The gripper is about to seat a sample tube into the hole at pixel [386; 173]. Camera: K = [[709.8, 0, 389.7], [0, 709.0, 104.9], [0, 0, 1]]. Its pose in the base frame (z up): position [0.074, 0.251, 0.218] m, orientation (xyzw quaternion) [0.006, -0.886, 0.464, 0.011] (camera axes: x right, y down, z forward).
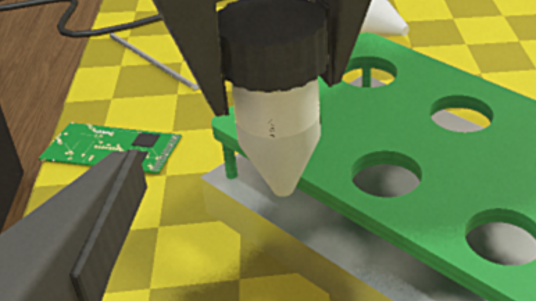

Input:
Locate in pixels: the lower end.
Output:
x=283, y=190
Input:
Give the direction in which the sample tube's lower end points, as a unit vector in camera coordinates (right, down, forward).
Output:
[-0.03, 0.82, 0.57]
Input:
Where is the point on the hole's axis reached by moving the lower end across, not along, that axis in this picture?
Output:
x=386, y=156
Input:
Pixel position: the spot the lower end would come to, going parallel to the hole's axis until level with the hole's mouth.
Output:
x=284, y=207
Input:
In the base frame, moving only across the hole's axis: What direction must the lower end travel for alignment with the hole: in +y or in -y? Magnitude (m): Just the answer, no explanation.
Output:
-y, 0.0191 m
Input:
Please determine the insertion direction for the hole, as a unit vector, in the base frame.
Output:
[0.00, 0.00, -1.00]
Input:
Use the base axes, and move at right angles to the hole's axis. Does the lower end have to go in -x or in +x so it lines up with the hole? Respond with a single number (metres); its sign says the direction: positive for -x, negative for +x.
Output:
0.0349
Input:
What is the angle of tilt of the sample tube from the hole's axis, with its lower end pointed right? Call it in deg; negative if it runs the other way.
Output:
0
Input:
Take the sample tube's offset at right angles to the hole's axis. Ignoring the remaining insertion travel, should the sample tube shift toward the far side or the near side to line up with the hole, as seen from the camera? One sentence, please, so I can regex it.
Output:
It should shift toward the far side.
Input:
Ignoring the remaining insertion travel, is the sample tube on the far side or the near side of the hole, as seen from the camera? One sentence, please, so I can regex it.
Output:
It is on the near side.
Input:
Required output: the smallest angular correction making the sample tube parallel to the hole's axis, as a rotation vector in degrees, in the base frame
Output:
[0, 0, 0]
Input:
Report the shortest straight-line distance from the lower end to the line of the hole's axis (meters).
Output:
0.0398 m
